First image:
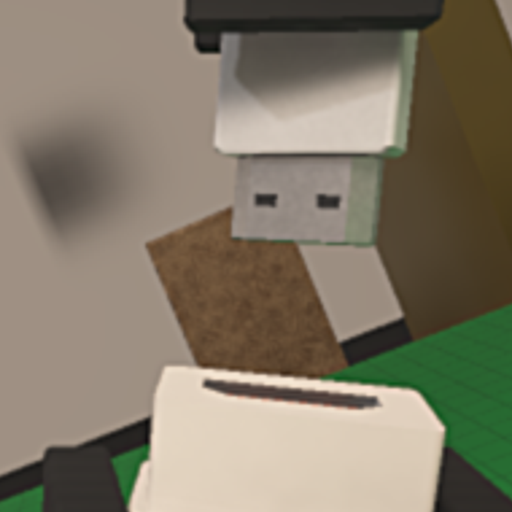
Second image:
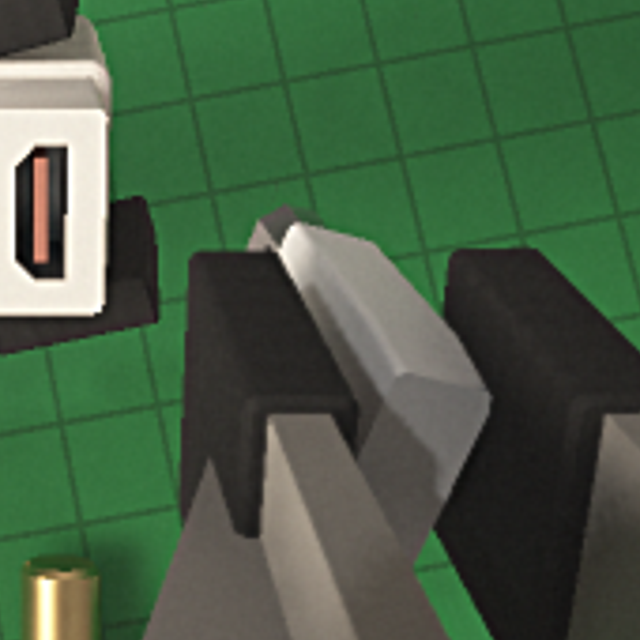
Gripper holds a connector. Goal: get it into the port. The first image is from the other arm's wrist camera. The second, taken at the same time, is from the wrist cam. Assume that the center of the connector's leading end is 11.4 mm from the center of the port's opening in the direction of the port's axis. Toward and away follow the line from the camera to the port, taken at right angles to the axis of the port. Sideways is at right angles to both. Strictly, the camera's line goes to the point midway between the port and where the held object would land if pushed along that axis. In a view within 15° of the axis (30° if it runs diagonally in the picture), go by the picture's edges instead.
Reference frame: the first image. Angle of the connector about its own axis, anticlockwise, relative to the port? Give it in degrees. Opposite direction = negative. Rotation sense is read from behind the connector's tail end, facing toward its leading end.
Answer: -18
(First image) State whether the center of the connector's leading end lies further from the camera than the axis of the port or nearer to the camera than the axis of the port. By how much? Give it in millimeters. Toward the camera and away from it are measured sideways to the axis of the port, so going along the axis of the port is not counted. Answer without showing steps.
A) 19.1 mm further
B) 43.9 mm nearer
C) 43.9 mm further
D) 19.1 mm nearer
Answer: A
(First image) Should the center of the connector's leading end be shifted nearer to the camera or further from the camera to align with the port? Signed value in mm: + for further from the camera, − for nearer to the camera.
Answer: -19.1
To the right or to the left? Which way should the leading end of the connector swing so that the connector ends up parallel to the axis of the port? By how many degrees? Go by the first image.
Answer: left, 1°
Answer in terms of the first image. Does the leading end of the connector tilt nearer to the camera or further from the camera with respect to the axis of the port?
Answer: nearer
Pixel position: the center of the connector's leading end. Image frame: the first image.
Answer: (298, 242)
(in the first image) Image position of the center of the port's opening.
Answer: (289, 394)
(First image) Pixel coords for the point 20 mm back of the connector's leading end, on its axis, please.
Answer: (316, 45)
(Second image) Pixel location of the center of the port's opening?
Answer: (40, 214)
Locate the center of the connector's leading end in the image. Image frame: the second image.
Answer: (261, 273)
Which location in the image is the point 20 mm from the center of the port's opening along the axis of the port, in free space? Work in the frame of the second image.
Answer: (52, 316)
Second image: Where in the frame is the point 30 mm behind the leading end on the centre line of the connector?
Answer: (397, 482)
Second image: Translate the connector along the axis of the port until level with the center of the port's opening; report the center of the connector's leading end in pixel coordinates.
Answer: (235, 218)
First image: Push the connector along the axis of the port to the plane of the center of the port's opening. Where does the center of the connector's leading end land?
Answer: (287, 348)
